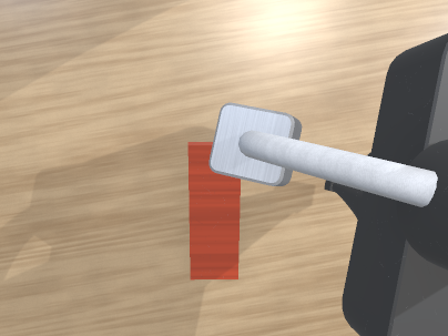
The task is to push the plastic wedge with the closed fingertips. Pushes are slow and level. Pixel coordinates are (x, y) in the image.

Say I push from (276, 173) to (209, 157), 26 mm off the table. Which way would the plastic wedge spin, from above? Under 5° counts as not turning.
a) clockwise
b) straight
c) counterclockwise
c
